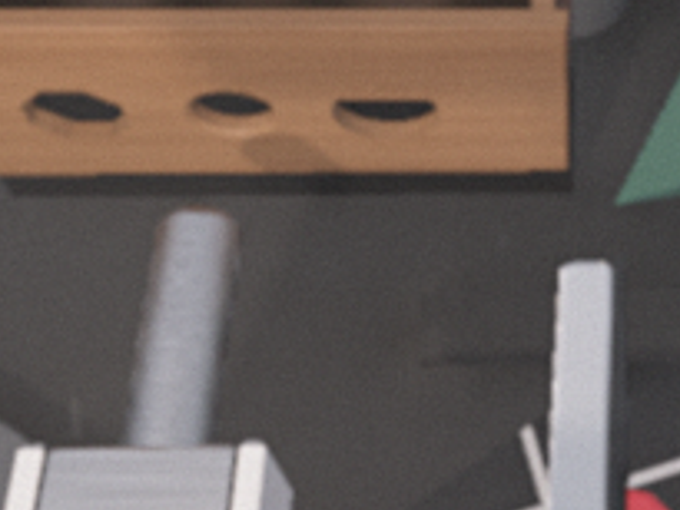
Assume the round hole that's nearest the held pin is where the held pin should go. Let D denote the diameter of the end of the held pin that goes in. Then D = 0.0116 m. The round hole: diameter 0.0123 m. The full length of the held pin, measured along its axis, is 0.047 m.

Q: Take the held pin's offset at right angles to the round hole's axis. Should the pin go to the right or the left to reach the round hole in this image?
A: The right
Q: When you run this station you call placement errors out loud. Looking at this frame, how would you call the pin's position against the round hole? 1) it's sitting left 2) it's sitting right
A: 1
